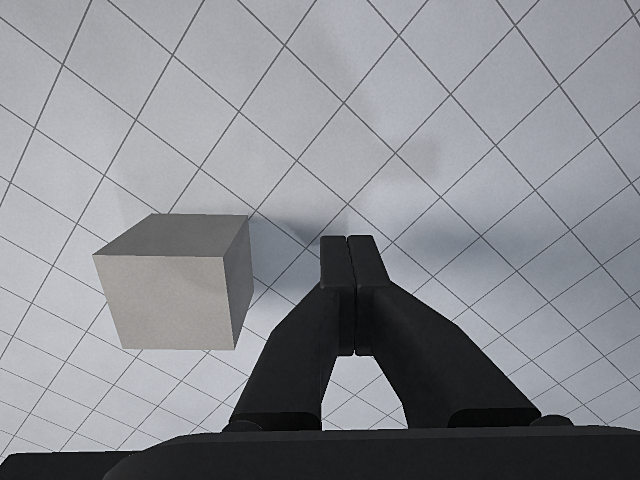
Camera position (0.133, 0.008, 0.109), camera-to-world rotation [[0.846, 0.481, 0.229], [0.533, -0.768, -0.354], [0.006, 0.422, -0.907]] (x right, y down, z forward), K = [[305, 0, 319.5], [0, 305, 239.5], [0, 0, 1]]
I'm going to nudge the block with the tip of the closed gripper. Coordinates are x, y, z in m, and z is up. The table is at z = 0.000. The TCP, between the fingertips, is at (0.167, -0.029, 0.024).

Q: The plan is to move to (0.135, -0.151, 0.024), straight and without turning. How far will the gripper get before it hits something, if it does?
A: About 0.037 m
